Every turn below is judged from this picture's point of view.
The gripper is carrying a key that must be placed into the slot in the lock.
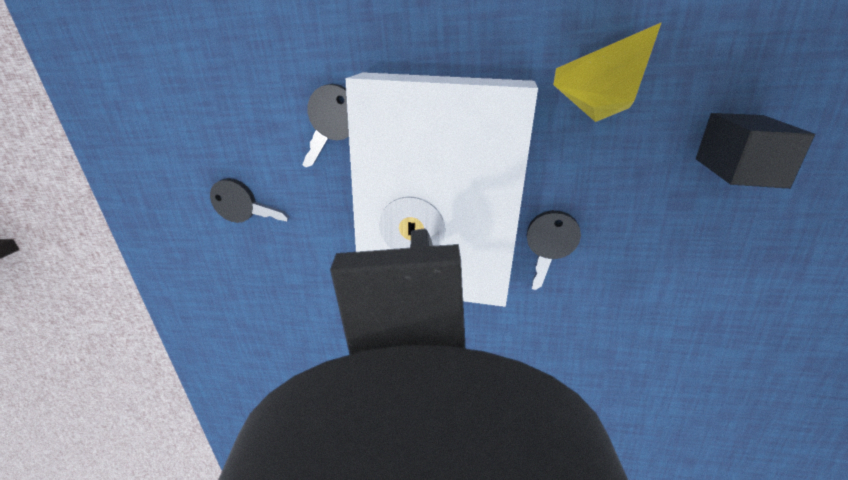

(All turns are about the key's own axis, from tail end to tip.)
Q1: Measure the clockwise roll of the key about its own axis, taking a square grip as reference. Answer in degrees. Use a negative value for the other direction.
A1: -8.6
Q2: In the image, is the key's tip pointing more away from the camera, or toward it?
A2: away
